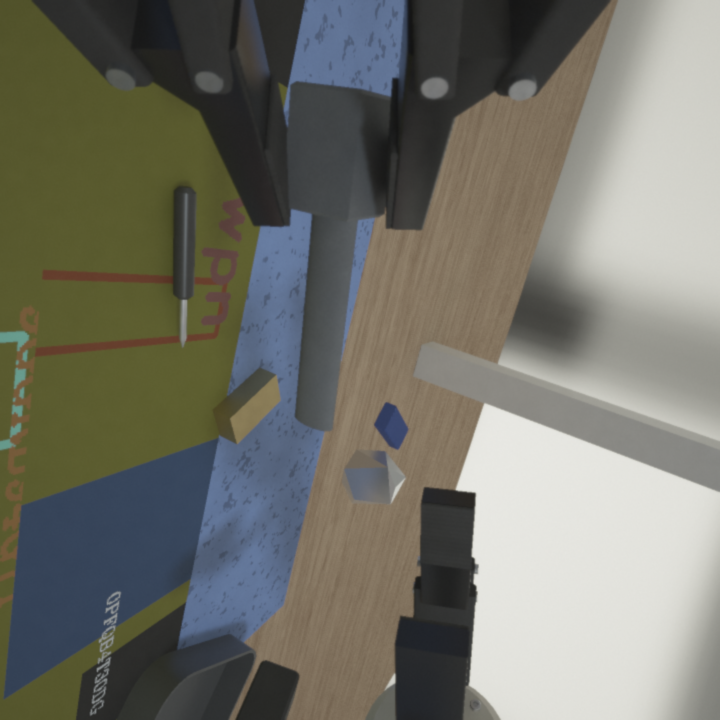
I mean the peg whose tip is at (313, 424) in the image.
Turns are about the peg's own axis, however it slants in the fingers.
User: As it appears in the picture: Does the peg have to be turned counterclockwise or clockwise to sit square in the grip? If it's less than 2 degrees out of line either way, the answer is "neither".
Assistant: Counterclockwise
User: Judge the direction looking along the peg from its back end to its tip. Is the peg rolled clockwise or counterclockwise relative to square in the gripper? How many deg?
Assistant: Clockwise, 28 degrees
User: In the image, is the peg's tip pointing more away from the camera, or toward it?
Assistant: Away
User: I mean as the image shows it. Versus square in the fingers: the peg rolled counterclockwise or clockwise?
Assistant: Clockwise
